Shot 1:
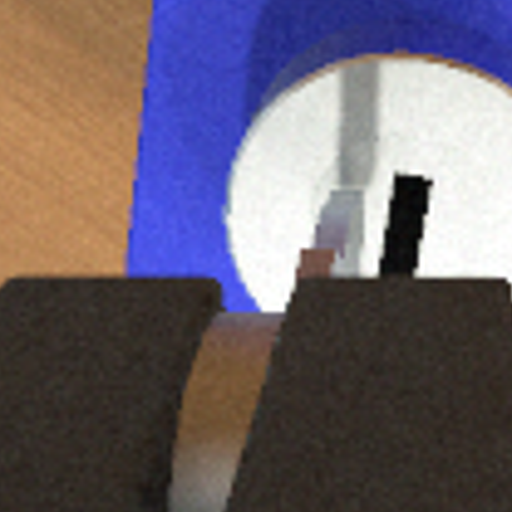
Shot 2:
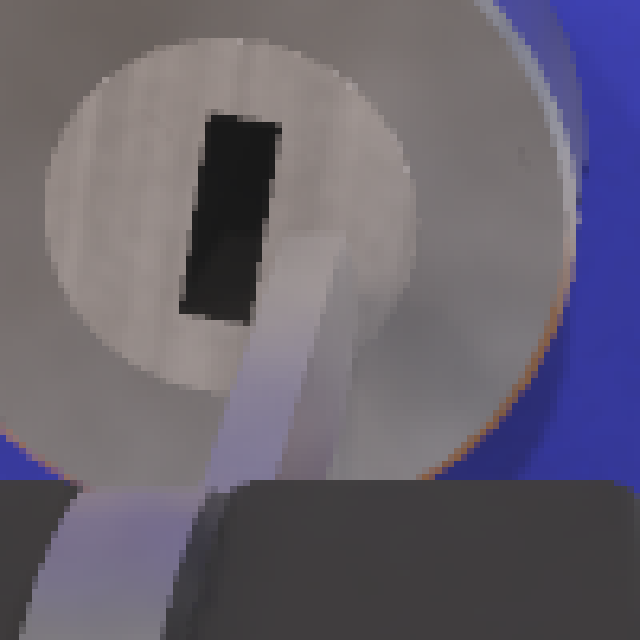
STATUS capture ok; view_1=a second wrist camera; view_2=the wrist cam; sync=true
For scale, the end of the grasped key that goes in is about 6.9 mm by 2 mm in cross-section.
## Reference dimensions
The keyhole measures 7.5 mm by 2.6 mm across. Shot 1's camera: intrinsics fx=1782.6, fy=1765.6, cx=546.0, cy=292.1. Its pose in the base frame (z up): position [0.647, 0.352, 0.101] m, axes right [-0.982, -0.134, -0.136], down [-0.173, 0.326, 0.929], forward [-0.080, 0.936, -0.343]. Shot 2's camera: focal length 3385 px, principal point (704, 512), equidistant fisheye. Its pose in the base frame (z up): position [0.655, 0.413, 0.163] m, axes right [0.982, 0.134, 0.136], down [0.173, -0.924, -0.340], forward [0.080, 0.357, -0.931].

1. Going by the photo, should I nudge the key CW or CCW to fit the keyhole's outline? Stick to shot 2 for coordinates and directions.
Nudge it 11.0° CW.
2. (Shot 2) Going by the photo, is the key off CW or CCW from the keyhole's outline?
It's off 11.0° CCW.
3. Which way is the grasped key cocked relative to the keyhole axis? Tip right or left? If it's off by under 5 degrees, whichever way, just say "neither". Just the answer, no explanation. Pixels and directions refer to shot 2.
neither
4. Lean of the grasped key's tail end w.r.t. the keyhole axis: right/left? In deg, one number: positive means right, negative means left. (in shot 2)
0.0
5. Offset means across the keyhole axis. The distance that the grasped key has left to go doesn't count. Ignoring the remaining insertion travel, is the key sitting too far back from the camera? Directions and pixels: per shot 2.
Yes.
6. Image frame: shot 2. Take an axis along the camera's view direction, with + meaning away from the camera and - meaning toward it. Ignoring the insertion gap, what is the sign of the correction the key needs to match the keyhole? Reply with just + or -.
-
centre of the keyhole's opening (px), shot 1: (405, 226)
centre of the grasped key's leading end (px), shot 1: (348, 203)
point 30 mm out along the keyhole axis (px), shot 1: (362, 455)
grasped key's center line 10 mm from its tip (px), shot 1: (331, 266)
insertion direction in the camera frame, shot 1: [0.00, -0.42, 0.91]
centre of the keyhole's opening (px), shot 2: (229, 219)
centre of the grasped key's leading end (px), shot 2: (327, 300)
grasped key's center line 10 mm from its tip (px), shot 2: (294, 417)
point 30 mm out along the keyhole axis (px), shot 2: (82, 614)
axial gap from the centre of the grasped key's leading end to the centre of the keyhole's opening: 1.7 mm
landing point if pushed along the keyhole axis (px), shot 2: (332, 282)
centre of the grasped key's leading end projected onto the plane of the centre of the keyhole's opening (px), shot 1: (350, 194)
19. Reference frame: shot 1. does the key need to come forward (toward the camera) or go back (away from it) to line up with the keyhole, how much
back, 1.4 mm
